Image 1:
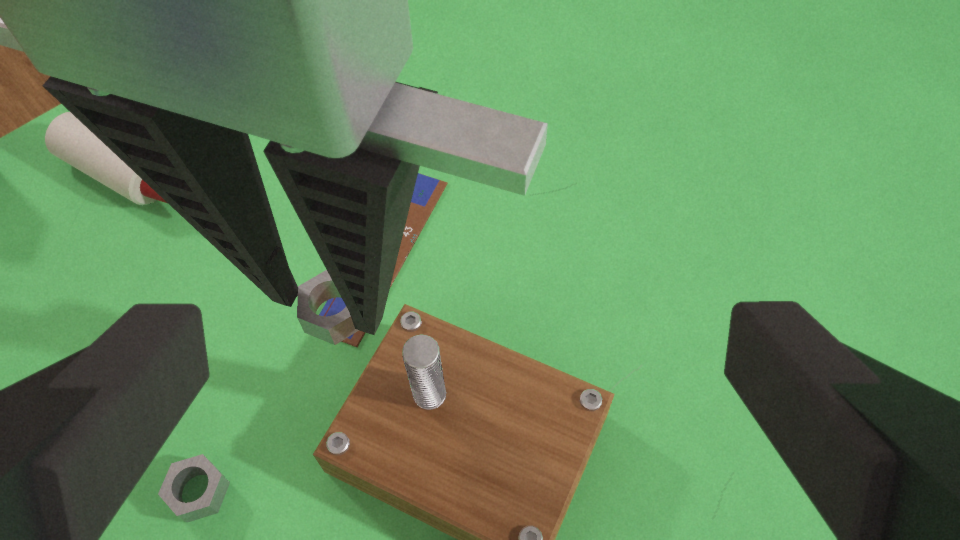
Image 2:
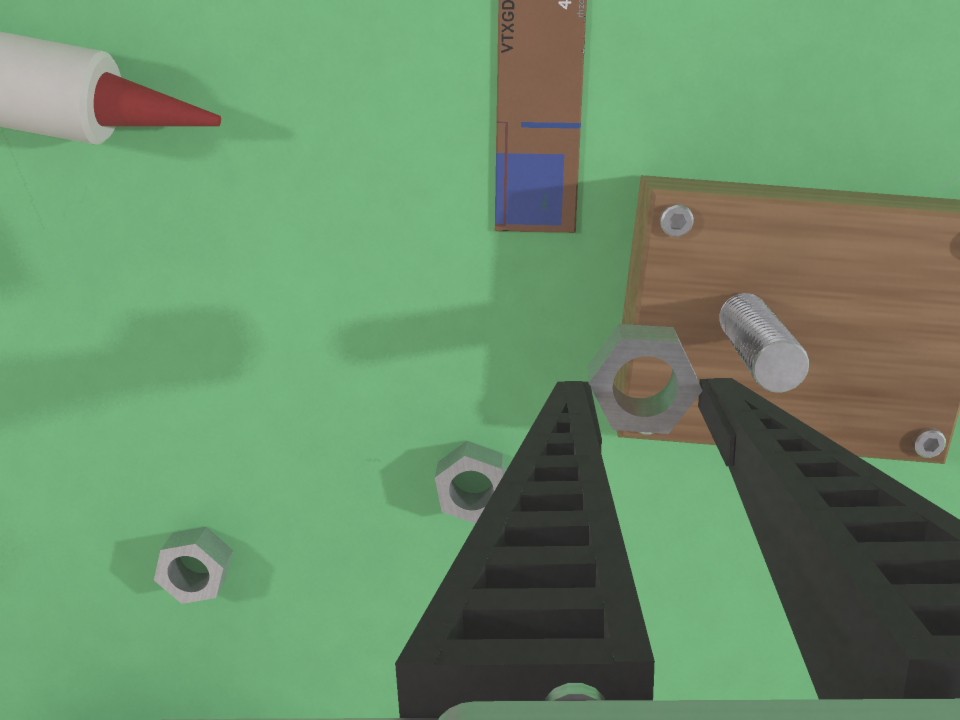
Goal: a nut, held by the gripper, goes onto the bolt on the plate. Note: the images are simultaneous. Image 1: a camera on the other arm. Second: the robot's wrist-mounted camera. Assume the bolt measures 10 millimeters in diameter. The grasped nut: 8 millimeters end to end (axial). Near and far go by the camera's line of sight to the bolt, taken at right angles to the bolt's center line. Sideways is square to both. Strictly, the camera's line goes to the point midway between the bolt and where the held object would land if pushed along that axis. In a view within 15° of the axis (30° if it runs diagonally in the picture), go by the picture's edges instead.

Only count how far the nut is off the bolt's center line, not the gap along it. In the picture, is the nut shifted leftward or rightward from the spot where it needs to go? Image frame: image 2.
It's shifted leftward.
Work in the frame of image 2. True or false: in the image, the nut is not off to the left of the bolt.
False
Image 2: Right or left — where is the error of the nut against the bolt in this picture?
Left
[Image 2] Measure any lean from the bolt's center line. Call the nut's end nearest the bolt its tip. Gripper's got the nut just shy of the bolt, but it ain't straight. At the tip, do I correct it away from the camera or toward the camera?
Toward
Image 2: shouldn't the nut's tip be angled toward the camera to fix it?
yes
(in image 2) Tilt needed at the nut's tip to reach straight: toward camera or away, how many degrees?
Toward, 2°
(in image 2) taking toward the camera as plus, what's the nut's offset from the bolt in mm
+12.6 mm
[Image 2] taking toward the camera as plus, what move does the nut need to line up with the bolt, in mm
-12.6 mm
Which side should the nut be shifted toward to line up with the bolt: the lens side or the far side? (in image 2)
the far side
